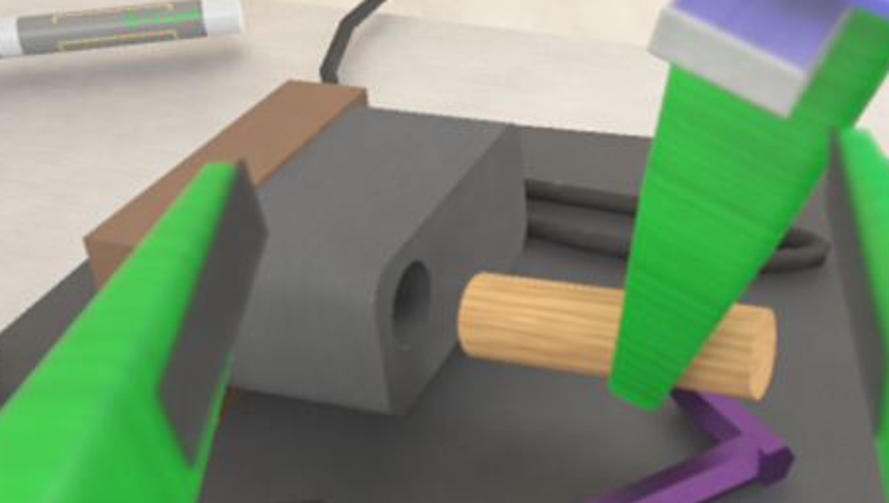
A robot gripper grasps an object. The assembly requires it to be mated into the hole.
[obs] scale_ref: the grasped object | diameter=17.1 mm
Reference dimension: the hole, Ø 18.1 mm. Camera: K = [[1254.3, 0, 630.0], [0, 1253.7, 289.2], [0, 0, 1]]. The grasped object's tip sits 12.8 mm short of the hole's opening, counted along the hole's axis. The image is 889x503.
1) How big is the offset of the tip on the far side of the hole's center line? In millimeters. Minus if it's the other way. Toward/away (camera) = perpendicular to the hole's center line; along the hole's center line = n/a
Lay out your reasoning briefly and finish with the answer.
Tip at (479, 314), hole at (412, 304)
Gap along the axis ≈ 12.8 mm
Pushed straight in, it lands at (421, 305)
Its miss has a component of 9.6 px away from the camera
Scale that way ≈ 2.01 px/mm
Offset = 9.6 / 2.01 = 4.8 mm
Final answer: 4.8
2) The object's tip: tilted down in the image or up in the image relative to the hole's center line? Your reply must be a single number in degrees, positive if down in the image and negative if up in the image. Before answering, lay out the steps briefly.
Tip at (479, 314)
50 mm back along its center line: (711, 346)
If it were straight, that would be at (717, 351)
The difference has a component of 3.6 px up in the image
At about 5.2 px/mm, that's 3.6 / 5.2 = 0.7 mm
Its tail end leans asin(0.7 / 50) = 1° that way, so its tip points down in the image
Final answer: 1
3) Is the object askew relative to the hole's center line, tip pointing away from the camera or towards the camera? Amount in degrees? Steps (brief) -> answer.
Tip at (479, 314)
50 mm back along its center line: (711, 346)
If it were straight, that would be at (717, 351)
The difference has a component of 5.2 px towards the camera
At about 0.93 px/mm, that's 5.2 / 0.93 = 5.6 mm
Its tail end leans asin(5.6 / 50) = 6° that way, so its tip points away from the camera
Final answer: away, 6°
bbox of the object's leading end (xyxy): [458, 273, 498, 356]
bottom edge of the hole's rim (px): (405, 348)
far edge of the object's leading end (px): (497, 317)
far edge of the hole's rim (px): (429, 307)
